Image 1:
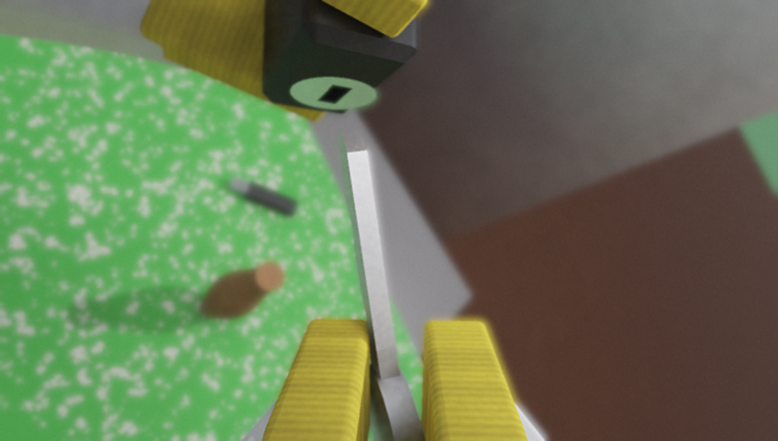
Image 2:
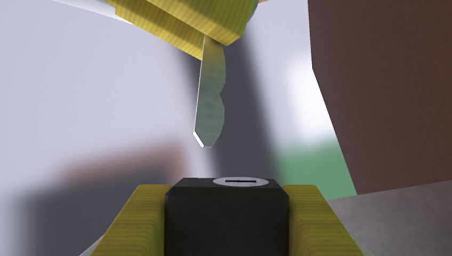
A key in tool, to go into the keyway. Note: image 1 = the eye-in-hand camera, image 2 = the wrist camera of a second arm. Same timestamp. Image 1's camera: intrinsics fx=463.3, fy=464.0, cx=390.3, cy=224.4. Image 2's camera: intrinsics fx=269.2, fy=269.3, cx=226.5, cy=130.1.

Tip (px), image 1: (349, 132)
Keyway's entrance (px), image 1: (334, 94)
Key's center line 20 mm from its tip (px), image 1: (371, 281)
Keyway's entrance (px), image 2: (240, 181)
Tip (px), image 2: (207, 146)
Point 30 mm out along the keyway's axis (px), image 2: (241, 52)
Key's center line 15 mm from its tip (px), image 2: (213, 86)
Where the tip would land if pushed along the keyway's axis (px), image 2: (206, 181)
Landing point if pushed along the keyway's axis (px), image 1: (350, 74)
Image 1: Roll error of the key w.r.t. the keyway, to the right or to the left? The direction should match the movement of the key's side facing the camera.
Left
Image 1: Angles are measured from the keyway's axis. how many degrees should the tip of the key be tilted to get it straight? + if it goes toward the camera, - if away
-8°
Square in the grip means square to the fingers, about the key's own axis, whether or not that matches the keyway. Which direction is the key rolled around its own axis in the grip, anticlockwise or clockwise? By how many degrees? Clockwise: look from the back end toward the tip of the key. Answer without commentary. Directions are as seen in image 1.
16° clockwise
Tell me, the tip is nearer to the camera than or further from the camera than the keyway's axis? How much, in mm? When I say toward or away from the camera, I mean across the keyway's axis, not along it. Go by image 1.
8 mm nearer
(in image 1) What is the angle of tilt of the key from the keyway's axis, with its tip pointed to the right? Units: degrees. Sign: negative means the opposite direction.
-9
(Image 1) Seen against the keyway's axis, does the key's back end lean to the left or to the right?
Right
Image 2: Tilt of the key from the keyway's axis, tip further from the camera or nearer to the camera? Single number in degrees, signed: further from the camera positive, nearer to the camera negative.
-11
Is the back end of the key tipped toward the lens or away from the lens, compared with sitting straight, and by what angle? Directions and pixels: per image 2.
Away from the lens, 11°
